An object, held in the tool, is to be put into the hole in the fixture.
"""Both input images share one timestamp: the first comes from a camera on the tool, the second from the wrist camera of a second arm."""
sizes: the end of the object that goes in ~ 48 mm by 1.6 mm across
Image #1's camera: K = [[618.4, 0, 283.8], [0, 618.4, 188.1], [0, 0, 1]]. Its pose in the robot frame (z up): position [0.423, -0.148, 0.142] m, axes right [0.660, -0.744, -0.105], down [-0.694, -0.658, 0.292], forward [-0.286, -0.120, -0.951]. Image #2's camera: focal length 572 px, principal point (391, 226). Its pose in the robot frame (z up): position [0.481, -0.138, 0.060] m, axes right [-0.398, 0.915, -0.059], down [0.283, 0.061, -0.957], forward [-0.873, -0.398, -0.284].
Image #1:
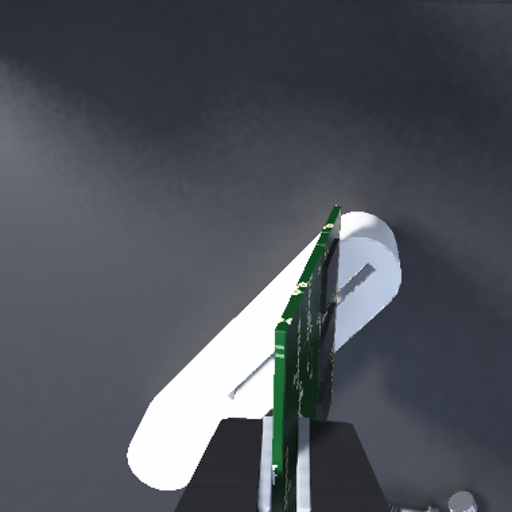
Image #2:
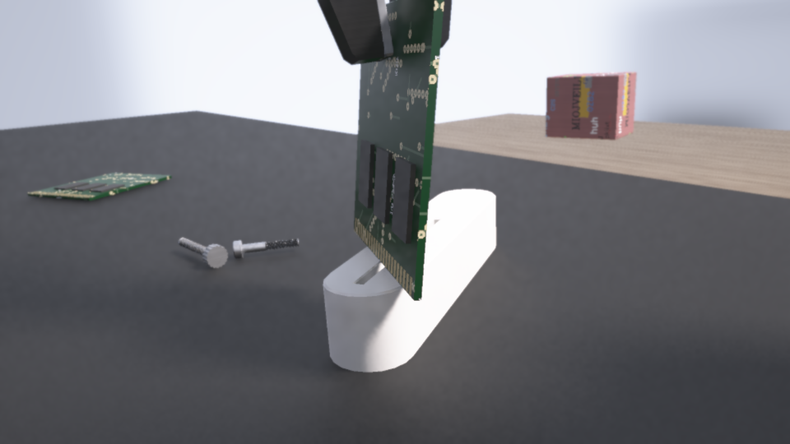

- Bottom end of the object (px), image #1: (333, 307)
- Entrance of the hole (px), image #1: (297, 336)
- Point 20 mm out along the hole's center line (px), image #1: (288, 388)
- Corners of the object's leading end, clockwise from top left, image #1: (334, 207), (341, 207), (331, 398), (325, 397)
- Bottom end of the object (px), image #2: (381, 260)
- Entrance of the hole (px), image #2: (403, 246)
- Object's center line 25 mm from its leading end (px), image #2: (387, 147)
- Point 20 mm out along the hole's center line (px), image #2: (399, 163)
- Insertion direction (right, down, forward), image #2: [0.06, 0.96, 0.28]
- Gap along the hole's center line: 0 mm
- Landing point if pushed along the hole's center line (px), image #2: (381, 261)
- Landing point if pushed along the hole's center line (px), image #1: (333, 306)
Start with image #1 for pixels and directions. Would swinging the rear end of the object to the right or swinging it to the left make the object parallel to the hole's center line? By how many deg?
Right, 7 degrees
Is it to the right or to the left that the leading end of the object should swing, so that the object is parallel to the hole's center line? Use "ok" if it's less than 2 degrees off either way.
Left
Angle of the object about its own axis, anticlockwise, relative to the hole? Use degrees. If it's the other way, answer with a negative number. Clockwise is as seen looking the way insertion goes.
+40
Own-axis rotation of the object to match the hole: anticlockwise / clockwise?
Clockwise
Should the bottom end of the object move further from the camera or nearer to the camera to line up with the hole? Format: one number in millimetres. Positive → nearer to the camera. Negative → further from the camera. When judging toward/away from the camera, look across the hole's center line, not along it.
-9
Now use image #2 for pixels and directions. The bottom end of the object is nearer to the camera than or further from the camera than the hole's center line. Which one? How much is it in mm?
Nearer, 10 mm
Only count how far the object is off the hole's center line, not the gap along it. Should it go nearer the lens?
No
